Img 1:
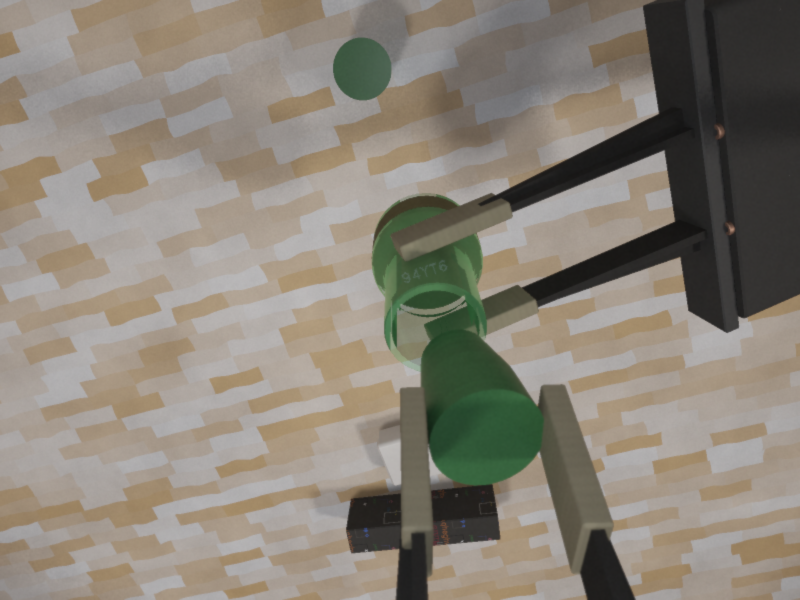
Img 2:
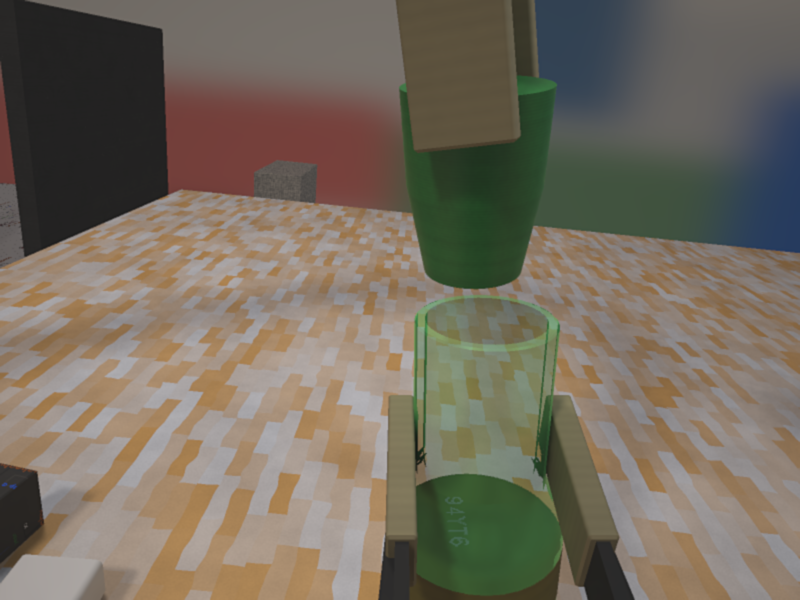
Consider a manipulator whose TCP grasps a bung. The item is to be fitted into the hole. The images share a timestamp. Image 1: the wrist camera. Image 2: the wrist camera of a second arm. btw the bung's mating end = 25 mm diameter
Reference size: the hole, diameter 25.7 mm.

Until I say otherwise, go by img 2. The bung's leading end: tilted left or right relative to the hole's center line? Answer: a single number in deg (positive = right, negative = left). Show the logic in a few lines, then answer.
Leading end at [472, 267]
20 mm back along its center line: [474, 166]
If it were straight, that would be at [476, 164]
The difference has a component of 1.8 px left
At about 5.51 px/mm, that's 1.8 / 5.51 = 0.3 mm
Its rear end leans asin(0.3 / 20) = 1° that way, so its leading end points right
Answer: 1
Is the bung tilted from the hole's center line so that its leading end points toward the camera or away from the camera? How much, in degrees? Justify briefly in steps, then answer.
If it were straight, the bung would be seen about 73° from end-on
It's seen about 66° from end-on
Its rear end leans 73 - 66 = 7° toward the camera, so its leading end points away from the camera
Answer: away, 7 degrees
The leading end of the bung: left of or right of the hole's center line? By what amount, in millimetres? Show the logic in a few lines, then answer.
Leading end at [472, 267], hole at [486, 318]
Gap along the axis ≈ 12.3 mm
Pushed straight in, it lands at [469, 325]
Its miss has a component of 16.1 px left
Scale that way ≈ 4.89 px/mm
Offset = 16.1 / 4.89 = 3.3 mm
Answer: left, 3.3 mm
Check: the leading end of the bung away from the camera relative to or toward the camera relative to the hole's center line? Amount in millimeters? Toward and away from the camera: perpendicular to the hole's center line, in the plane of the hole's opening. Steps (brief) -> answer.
Img 2: leading end at [472, 267], hole at [486, 318]
Img 1: leading end at [455, 360], hole at [435, 330]
Let g be the gap along the axis, d the offset away from img 2's camera, and s the offset to the right in img 2
s ≈ -3.3 mm
In img 2 it looks 9.9 mm out along the axis: 0.93 g + 0.38 d + 0.01 s = 9.9
In img 1 it looks 4.3 mm across the axis (right is positive): -1.0 d - 0.06 s = 4.3
Solving: g = 12.4 mm, d = -4.1 mm
Answer: toward, 4.1 mm
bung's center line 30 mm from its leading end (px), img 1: [483, 427]
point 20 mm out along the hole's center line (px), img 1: [440, 367]
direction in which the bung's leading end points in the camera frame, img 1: [-0.13, -0.43, 0.89]
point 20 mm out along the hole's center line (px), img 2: [491, 225]
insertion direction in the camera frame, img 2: [0.00, 0.94, 0.35]
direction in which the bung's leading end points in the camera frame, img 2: [0.03, 0.89, 0.46]
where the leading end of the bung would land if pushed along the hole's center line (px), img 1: [451, 337]
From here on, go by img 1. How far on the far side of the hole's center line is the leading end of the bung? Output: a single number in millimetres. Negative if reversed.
3.2
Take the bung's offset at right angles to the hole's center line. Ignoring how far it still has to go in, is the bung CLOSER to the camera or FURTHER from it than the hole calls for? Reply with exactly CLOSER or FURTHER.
FURTHER
